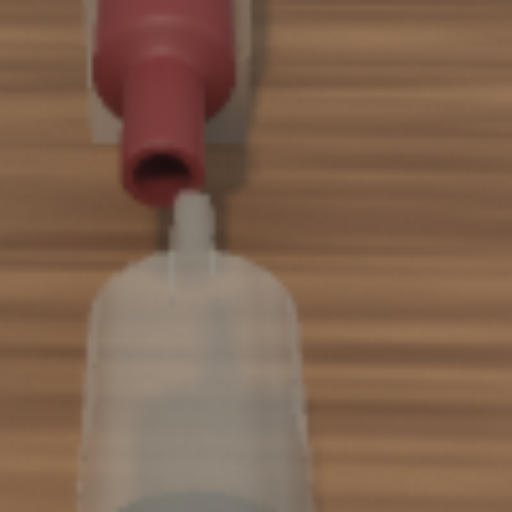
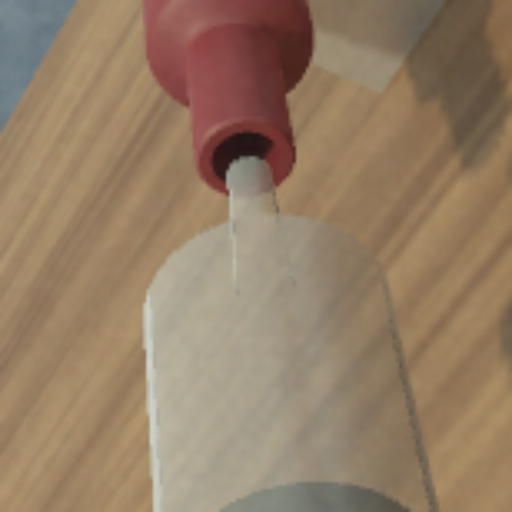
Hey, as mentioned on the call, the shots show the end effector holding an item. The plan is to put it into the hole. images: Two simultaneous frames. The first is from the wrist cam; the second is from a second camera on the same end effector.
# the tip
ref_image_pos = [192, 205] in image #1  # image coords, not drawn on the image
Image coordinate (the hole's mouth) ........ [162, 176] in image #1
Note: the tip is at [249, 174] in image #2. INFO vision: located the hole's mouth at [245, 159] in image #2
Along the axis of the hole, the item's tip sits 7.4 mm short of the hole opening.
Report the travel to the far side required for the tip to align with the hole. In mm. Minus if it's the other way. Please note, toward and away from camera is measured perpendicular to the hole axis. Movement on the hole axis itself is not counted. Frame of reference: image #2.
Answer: 3.8
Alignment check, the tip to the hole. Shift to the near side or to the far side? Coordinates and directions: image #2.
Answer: far side
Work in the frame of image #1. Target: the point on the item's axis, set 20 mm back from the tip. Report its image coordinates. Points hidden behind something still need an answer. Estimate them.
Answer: [193, 342]
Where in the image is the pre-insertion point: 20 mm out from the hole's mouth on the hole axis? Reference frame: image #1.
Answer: [160, 304]
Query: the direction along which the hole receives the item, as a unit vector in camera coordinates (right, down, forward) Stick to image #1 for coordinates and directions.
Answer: [0.02, -0.65, 0.76]
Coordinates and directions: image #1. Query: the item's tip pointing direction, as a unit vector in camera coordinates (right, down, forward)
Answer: [0.02, -0.65, 0.76]
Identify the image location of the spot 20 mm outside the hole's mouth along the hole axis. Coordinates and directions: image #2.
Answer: [265, 302]
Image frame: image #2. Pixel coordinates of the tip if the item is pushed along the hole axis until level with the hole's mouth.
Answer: [242, 125]
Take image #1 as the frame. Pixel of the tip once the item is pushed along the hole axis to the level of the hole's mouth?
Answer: [192, 161]
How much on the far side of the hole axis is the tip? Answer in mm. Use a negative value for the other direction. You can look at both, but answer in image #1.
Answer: -2.1
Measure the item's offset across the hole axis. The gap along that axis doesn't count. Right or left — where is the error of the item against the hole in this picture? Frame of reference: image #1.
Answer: Right
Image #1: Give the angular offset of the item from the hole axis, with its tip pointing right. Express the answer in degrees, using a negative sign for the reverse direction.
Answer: 0
